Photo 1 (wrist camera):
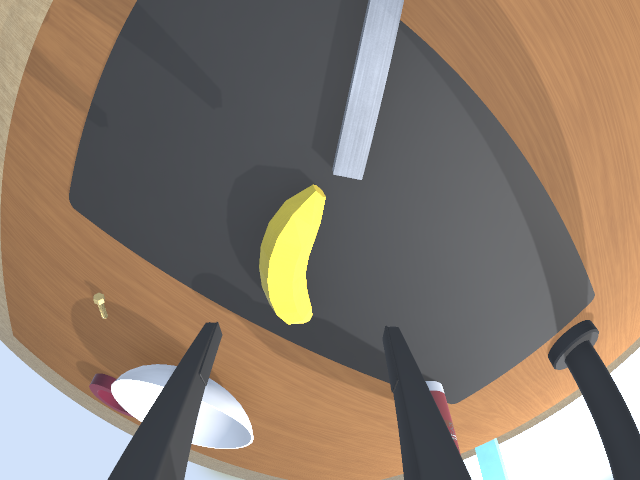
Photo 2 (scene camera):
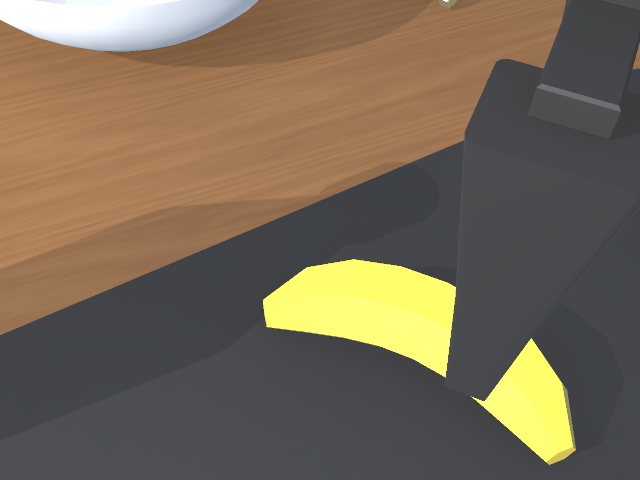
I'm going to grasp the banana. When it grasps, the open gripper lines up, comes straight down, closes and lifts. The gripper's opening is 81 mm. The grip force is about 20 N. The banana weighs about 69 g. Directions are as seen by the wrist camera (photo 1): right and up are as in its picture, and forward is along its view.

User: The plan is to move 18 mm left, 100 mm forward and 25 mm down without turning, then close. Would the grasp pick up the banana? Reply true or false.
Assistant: false
